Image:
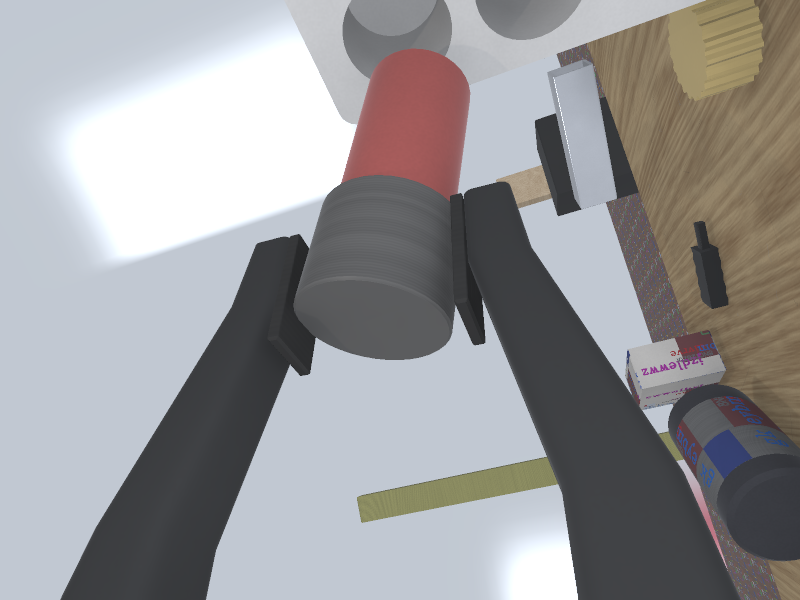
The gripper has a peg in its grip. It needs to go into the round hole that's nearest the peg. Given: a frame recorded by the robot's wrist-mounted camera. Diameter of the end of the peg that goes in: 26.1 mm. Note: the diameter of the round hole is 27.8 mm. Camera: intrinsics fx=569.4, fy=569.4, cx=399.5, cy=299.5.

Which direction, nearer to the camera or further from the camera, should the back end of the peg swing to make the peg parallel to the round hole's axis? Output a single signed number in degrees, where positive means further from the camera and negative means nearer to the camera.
-9
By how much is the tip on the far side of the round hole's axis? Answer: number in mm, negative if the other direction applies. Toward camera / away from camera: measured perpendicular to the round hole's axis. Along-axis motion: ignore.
11
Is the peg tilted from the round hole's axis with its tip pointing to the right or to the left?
Right
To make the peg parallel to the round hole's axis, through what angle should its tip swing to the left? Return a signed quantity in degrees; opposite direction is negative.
13
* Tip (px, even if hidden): (420, 89)
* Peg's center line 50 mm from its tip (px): (388, 242)
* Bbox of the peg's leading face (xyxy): [378, 51, 462, 123]
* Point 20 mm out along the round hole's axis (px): (402, 70)
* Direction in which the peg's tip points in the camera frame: [0.15, -0.84, 0.52]
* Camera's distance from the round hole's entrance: 15.9 cm
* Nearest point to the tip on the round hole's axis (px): (399, 48)
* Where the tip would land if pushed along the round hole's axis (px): (417, 74)
